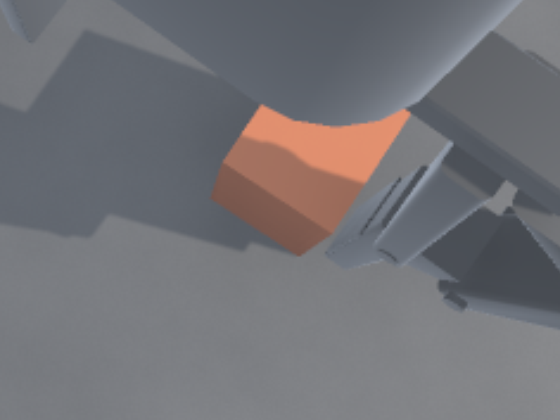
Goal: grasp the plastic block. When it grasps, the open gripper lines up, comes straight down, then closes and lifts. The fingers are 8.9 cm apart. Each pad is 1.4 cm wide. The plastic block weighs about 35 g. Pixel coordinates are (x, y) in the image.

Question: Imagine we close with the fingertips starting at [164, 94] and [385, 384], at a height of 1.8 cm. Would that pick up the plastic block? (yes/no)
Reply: no
